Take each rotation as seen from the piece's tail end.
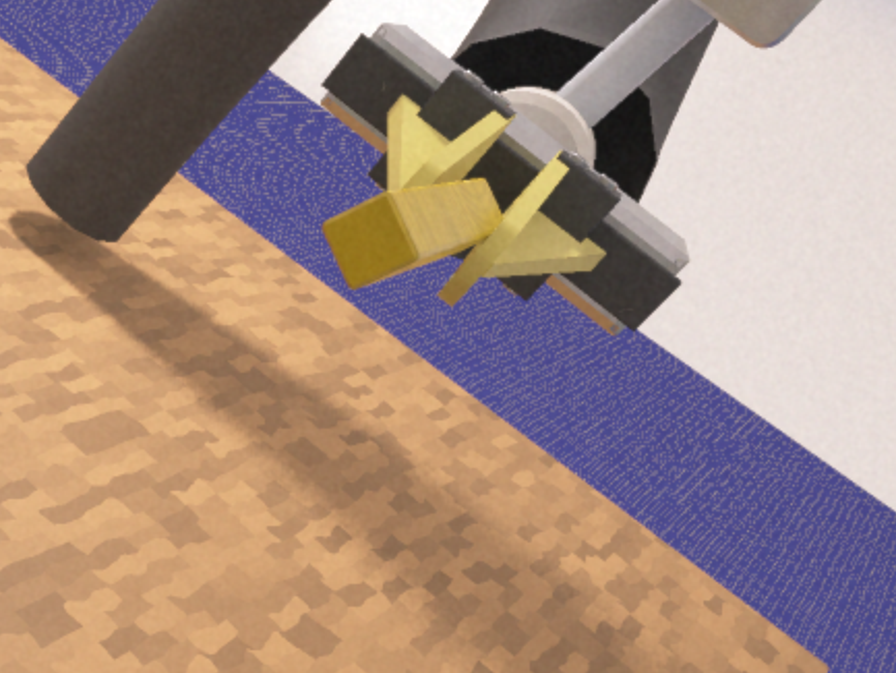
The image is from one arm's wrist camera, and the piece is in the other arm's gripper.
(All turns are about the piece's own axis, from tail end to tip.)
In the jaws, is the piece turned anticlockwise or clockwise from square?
anticlockwise
